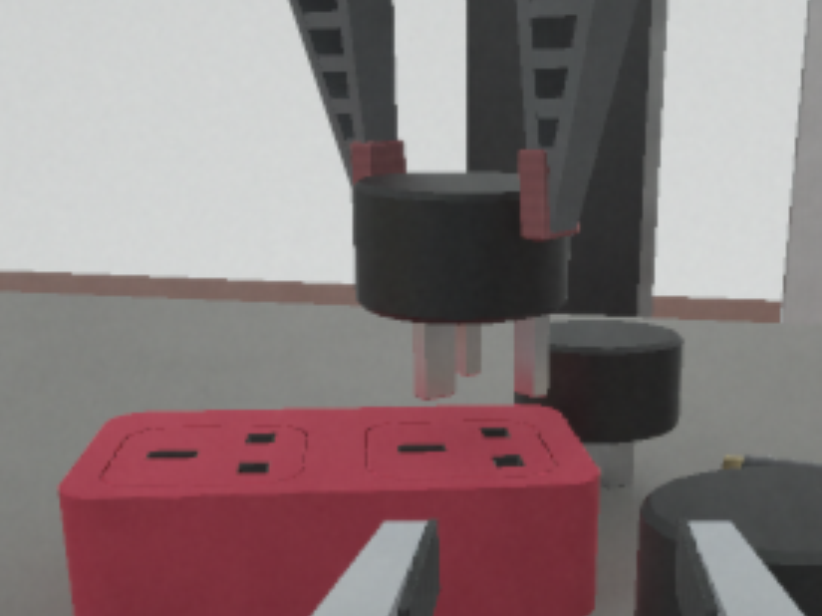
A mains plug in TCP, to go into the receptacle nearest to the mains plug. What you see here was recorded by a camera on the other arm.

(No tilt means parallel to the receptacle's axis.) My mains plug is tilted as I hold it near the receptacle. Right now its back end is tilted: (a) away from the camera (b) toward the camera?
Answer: b
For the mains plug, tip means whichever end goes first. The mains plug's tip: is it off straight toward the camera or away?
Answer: Away, by 2.4°.
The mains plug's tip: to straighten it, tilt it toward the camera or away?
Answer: Toward, by 2.4°.
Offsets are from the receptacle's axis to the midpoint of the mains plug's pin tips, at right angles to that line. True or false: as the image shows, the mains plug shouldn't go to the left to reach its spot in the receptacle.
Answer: False
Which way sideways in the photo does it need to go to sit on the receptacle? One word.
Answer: left
